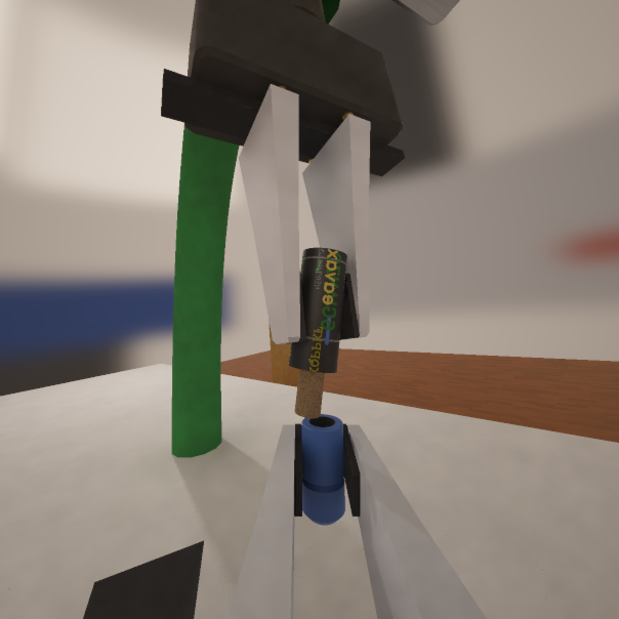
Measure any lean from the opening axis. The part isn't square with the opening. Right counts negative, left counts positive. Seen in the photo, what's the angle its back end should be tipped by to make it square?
7°
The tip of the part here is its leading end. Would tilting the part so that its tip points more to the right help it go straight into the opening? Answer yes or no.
yes
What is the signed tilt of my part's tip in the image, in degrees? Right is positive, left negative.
-7°
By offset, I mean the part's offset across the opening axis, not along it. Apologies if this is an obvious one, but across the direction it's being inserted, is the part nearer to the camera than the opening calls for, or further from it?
nearer
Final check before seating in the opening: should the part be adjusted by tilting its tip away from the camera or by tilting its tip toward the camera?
It should be adjusted by tilting its tip 4° away from the camera.
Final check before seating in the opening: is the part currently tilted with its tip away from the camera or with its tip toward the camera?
It is tilted with its tip 4° toward the camera.
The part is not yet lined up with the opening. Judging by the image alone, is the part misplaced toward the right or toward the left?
Toward the left
